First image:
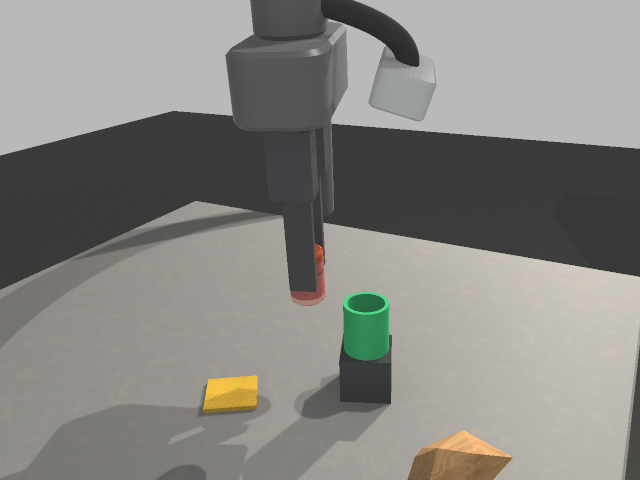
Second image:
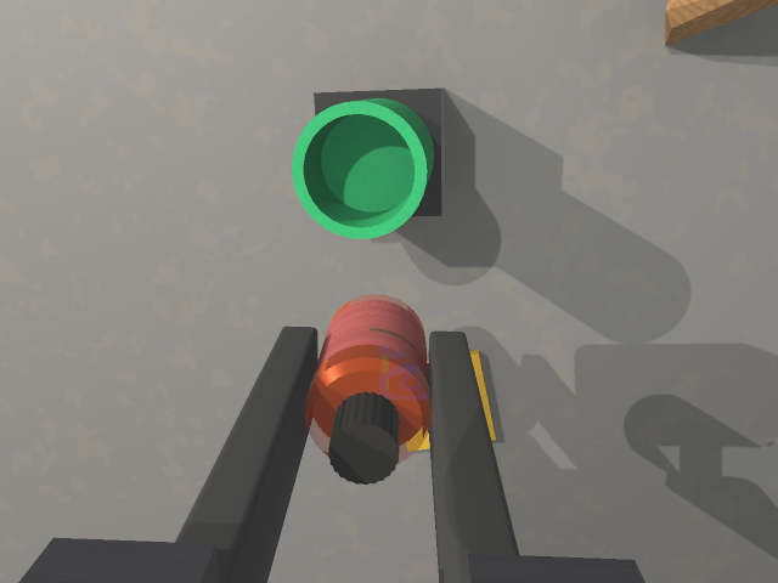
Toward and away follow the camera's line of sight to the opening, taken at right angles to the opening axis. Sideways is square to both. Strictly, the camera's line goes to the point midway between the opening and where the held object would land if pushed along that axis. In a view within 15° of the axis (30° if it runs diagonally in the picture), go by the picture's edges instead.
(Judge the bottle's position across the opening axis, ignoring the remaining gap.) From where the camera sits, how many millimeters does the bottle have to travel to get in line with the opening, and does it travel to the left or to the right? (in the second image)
25.4 mm, to the left

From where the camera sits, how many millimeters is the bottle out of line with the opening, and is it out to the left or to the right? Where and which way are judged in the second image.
25.4 mm, to the right

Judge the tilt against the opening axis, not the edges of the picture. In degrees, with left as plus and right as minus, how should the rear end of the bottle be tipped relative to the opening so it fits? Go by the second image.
+5°

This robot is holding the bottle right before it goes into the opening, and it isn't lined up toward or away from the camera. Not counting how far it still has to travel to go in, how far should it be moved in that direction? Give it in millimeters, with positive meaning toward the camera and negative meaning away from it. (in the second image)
+36.1 mm

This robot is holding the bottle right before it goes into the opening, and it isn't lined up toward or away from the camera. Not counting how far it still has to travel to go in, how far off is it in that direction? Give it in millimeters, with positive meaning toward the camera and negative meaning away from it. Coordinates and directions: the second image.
-36.1 mm

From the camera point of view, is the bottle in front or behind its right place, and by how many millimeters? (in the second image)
Behind, 36.1 mm
